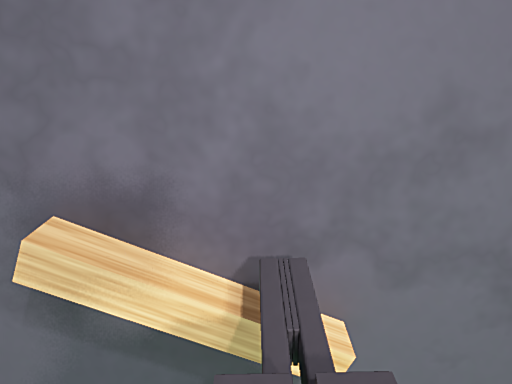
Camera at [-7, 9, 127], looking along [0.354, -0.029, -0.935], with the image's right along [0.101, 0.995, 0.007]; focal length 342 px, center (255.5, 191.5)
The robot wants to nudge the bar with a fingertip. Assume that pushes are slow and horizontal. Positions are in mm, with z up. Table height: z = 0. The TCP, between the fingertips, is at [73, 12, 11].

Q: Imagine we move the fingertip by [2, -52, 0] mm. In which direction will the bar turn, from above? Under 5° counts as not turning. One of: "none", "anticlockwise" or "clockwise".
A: anticlockwise

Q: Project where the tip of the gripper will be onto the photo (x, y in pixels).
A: [155, 289]

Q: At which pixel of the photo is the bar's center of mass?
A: [197, 304]
